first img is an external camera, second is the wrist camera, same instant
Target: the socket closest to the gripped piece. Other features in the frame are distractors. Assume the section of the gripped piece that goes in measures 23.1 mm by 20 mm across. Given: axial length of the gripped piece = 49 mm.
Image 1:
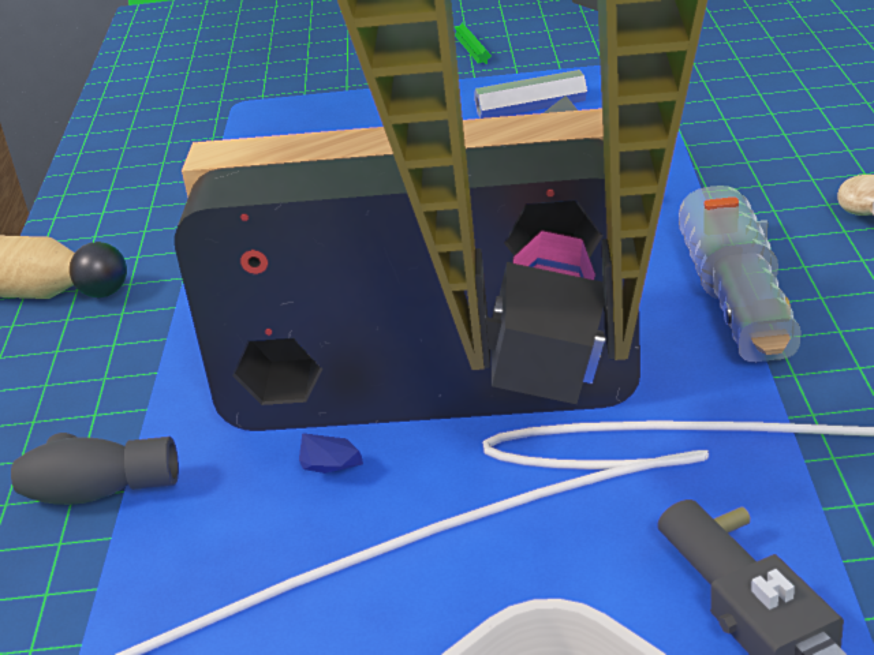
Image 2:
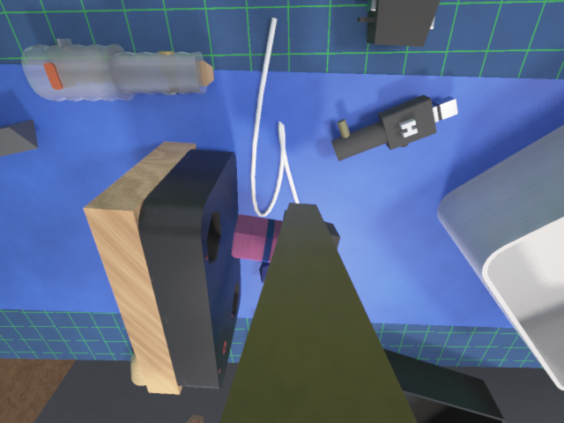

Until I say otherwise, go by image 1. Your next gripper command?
Swing the gripped piece's back end 7° right, pivoting on its leading end. Roll it 15° counterclockwise, as seen from its back end. Shift the gripped piece 2.1 mm to the near side. Then guide it straight in.
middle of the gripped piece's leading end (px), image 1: (554,263)
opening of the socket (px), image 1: (553,239)
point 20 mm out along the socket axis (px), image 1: (556,276)
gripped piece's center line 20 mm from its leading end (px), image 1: (549,303)
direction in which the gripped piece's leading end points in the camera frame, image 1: [0.14, -0.58, 0.80]
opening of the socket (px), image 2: (214,237)
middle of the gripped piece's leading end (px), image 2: (235,236)
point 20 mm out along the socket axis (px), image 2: (255,239)
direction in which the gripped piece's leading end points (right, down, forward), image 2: [-0.98, -0.16, -0.08]
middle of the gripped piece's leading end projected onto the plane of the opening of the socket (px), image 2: (215,234)
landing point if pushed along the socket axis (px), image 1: (552,245)
